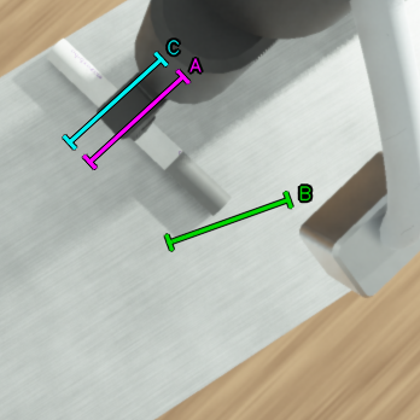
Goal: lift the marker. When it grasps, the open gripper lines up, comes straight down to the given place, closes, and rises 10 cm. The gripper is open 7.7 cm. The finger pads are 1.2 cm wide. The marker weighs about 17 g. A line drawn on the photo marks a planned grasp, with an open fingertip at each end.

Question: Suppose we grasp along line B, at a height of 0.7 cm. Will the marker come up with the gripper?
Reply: No.
